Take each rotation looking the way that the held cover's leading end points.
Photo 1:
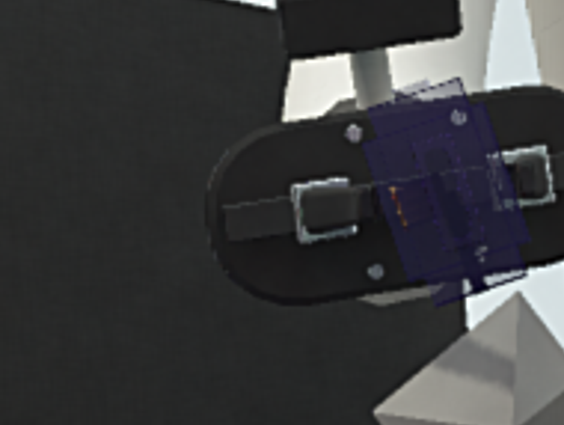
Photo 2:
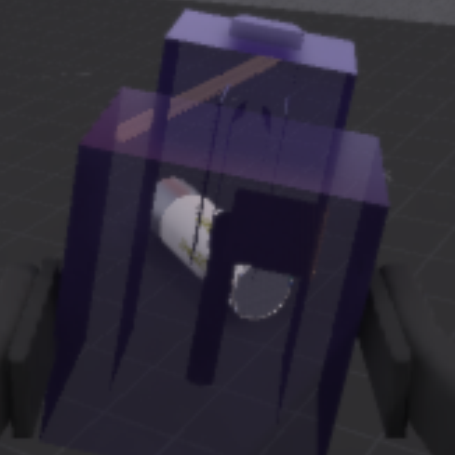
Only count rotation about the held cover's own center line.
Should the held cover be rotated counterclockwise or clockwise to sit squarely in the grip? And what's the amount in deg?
Counterclockwise, 10°
